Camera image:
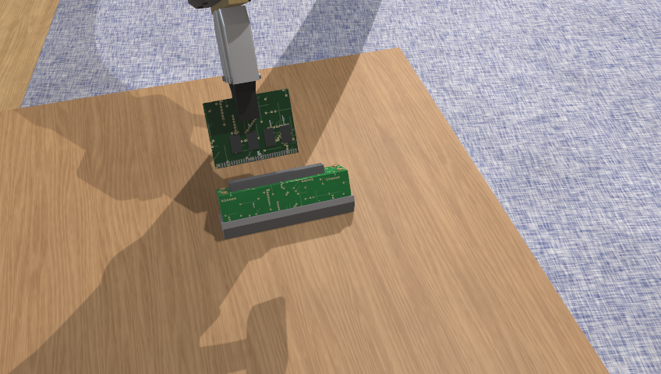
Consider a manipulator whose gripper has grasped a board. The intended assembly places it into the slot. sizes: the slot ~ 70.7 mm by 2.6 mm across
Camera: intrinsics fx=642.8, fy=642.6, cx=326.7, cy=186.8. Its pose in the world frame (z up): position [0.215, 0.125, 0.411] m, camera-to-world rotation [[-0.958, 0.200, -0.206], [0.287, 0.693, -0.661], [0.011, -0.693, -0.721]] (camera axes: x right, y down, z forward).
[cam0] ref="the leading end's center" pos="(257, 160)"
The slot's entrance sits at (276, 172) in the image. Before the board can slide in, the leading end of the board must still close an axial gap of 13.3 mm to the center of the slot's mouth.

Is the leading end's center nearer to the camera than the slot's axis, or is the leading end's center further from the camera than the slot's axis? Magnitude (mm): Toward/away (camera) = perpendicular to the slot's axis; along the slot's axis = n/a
Hard to tell from this view: somewhere between 8.0 mm nearer and 9.0 mm further. A closer look or another angle would help.
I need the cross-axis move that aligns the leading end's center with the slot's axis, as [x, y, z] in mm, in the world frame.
[-13.4, 0.0, 0.0]
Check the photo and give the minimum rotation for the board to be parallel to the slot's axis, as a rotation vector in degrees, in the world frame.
[0, 0, 0]
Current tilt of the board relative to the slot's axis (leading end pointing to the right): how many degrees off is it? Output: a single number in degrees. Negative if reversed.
0.0
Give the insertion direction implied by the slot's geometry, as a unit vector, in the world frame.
[0.00, 0.55, -0.83]
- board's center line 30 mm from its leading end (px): (251, 124)
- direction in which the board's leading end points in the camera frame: [0.15, 0.96, 0.24]
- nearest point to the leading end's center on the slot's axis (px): (273, 157)
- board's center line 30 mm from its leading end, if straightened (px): (251, 124)
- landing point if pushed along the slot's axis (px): (260, 176)
